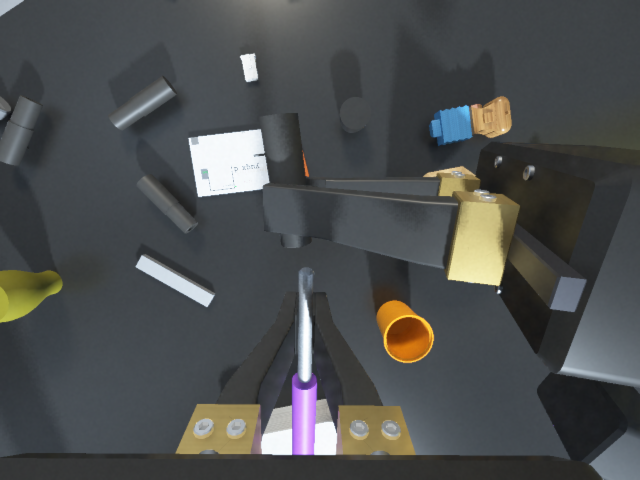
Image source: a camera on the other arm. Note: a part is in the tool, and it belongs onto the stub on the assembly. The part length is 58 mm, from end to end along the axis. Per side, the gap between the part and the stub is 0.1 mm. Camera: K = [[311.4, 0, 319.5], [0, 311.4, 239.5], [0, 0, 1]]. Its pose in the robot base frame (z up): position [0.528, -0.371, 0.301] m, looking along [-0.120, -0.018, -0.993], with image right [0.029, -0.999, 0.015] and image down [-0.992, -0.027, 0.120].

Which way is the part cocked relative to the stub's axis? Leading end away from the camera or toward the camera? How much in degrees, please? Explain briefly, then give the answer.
If it were straight, the part would be seen about 69° from end-on
It's seen about 72° from end-on
Its rear end leans 72 - 69 = 3° away from the camera, so its leading end points toward the camera
Final answer: toward, 3°

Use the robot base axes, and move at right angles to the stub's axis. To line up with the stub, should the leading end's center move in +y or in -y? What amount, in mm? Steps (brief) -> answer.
Move right ≈ 4.9 mm, along [0.01, -1.00, -0.04]
Move away from the camera ≈ -1.4 mm, along [0.24, 0.04, -0.97]
y: 4.9 × -1.0 + -1.4 × 0.04 = -5.0 mm
Final answer: -y, 5.0 mm

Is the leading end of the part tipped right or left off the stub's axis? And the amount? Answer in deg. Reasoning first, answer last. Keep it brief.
Leading end at (296, 242)
50 mm back along its center line: (281, 134)
If it were straight, that would be at (297, 133)
The difference has a component of 16.5 px left
At about 2.34 px/mm, that's 16.5 / 2.34 = 7.1 mm
Its rear end leans asin(7.1 / 50) = 8° that way, so its leading end points right
Final answer: right, 8°

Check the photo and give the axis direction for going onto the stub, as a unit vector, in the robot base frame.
[-0.97, 0.00, -0.24]

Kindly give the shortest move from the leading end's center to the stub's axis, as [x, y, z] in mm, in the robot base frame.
[-0.3, -4.9, 1.2]

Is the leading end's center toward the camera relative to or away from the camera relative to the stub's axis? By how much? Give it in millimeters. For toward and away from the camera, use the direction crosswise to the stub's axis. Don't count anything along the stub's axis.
away, 1.4 mm

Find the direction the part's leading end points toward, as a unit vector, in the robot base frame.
[-0.97, -0.14, -0.20]
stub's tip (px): (306, 269)
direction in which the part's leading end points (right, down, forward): [0.11, 0.94, 0.32]
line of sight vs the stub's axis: 64°
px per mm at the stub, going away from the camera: 0.9
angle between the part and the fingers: 98°
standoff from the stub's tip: 13.8 mm
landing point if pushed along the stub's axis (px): (296, 268)
